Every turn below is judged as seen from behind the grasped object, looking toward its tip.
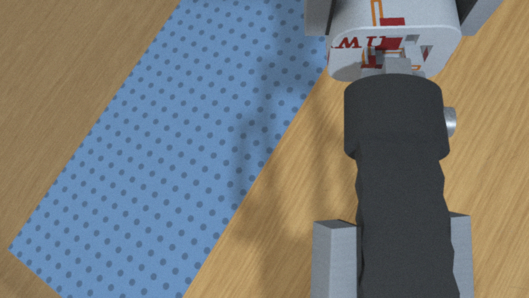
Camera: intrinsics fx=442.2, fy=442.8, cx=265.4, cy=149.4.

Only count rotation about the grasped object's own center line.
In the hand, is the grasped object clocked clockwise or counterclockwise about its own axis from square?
counterclockwise
